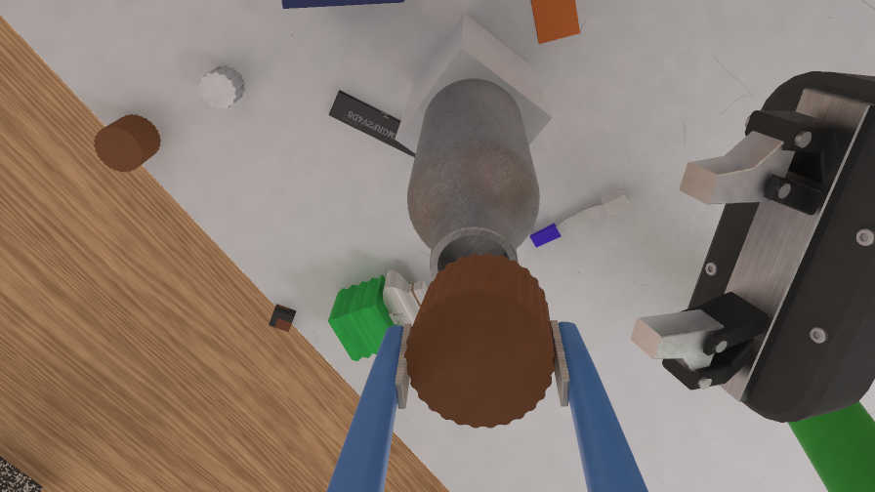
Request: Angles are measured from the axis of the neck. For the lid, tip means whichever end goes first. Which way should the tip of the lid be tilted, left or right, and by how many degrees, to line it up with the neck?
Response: Left, 3.9 degrees

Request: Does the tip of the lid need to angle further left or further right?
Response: Further left

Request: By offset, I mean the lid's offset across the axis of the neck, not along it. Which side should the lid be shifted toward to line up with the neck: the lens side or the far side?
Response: the far side

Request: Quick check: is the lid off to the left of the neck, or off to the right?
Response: It's off to the right.

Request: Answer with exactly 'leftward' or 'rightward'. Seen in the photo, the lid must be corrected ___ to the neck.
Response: leftward

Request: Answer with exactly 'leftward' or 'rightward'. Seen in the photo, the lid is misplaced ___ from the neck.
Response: rightward

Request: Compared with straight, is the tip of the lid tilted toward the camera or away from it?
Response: The tip is tilted 13.2° away from the camera.

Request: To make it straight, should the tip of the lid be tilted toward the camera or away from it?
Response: The tip should be tilted 13.2° toward the camera.
